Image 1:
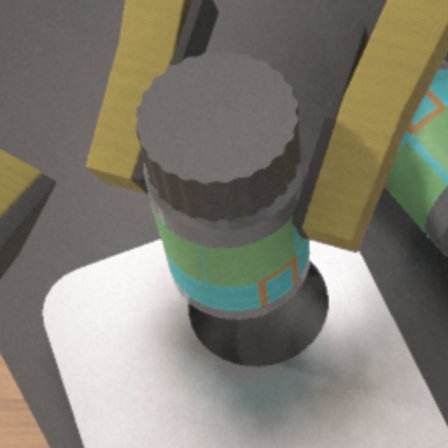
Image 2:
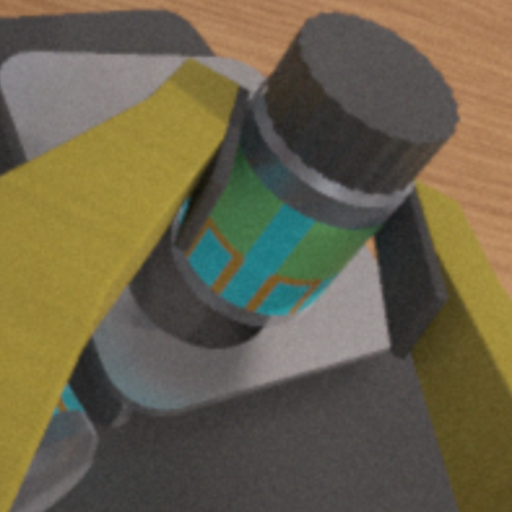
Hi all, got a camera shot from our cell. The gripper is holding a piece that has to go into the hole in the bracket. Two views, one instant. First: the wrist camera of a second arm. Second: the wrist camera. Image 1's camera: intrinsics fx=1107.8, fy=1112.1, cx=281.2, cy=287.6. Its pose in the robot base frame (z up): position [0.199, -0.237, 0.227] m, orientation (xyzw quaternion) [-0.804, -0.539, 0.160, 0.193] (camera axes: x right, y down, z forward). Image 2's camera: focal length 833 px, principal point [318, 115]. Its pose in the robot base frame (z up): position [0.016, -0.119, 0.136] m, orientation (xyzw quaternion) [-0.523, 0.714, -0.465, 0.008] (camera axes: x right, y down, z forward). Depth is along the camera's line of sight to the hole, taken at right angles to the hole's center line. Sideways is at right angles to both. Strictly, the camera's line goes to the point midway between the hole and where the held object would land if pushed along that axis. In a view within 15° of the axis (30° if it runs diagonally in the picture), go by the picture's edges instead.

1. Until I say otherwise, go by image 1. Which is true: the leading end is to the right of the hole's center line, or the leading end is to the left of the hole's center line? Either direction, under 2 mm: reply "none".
left
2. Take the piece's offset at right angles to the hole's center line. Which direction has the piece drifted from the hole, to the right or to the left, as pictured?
It has drifted to the left.
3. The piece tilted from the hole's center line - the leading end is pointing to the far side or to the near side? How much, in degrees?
0 deg
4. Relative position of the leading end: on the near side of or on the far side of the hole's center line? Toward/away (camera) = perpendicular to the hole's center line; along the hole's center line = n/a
far side
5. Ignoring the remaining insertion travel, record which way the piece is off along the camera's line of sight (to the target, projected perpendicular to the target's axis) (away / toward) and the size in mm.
Away, 4.2 mm
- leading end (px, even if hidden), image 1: [240, 261]
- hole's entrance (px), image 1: [258, 302]
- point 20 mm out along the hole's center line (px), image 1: [251, 256]
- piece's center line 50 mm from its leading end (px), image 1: [216, 116]
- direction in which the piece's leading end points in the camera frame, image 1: [0.05, 0.48, 0.87]
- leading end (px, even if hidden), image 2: [242, 261]
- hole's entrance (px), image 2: [201, 277]
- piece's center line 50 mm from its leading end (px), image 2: [380, 76]
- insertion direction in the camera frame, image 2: [-0.47, 0.67, 0.57]
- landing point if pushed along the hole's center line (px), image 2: [217, 295]
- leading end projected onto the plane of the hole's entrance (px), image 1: [244, 287]
